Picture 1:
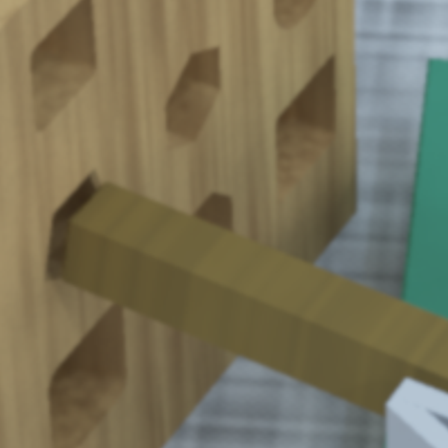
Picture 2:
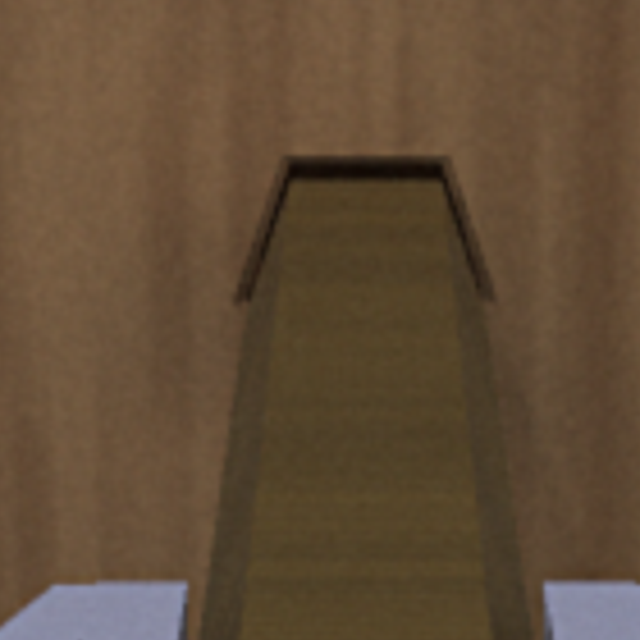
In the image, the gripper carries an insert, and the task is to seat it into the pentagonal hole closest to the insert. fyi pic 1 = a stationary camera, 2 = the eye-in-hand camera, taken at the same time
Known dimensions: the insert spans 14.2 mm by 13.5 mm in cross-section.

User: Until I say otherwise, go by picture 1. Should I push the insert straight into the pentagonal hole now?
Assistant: Yes. It's lined up and straight, so push it straight in.
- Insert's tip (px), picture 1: (85, 232)
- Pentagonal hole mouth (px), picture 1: (76, 229)
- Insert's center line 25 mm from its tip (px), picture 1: (250, 300)
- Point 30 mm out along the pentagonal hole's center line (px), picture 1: (274, 311)
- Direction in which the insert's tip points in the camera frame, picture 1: [-0.83, -0.31, 0.47]
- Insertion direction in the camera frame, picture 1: [-0.83, -0.31, 0.47]
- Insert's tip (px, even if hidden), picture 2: (365, 273)
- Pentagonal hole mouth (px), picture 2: (365, 266)
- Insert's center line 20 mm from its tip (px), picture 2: (365, 402)
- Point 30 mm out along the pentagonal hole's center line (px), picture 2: (365, 473)
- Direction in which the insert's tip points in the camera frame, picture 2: [0.00, -0.25, 0.97]
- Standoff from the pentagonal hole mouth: 1.3 mm
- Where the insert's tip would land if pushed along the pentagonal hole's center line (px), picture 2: (365, 266)
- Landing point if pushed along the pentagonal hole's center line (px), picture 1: (76, 229)
